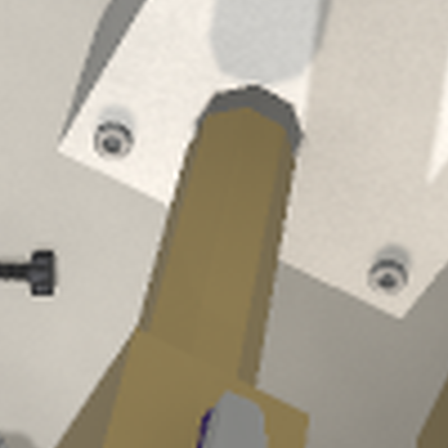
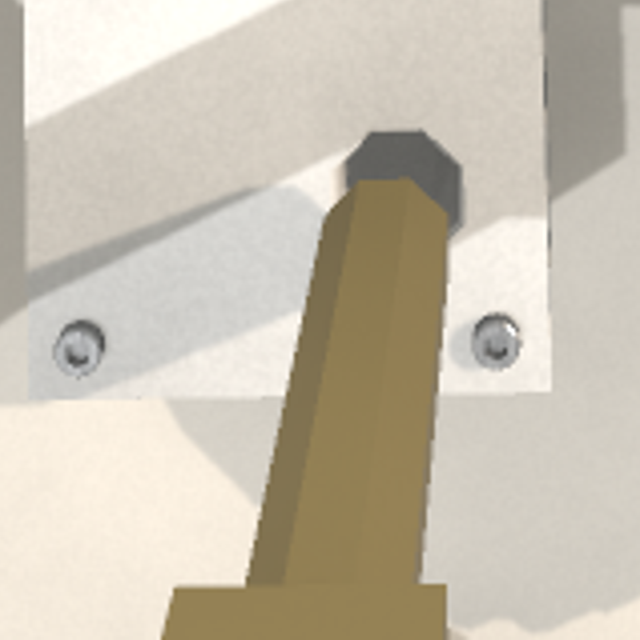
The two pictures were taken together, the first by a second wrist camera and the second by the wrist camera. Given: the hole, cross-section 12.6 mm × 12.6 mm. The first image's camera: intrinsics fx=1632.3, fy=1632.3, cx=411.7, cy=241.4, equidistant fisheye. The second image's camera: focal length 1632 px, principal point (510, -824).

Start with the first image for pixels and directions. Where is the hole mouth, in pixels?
(249, 132)
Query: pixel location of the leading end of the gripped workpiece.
(241, 153)
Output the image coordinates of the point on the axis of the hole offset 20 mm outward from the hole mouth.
(235, 229)
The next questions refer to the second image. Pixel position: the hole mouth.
(397, 197)
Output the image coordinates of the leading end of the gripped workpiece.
(386, 240)
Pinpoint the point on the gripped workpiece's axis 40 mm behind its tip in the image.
(333, 591)
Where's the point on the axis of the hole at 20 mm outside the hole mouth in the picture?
(378, 325)
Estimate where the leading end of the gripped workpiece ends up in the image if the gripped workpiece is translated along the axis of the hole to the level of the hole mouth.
(392, 205)
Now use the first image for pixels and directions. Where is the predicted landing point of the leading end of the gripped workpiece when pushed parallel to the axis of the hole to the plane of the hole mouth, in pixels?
(245, 126)
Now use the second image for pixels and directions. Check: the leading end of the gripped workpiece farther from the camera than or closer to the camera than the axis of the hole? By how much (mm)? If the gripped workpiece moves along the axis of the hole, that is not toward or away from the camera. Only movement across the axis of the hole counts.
Farther, 0.9 mm
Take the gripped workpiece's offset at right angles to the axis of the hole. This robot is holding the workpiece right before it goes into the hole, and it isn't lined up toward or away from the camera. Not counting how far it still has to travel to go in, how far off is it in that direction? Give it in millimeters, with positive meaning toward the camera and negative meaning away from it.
-0.9 mm
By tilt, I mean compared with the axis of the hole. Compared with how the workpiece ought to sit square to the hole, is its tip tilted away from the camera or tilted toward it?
Toward it
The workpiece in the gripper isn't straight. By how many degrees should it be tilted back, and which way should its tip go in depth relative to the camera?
3°, tip away from the camera
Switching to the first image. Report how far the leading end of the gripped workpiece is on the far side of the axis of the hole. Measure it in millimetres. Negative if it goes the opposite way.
-0.8
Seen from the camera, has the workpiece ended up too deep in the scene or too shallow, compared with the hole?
Too shallow
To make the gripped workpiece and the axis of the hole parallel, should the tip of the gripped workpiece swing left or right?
Left
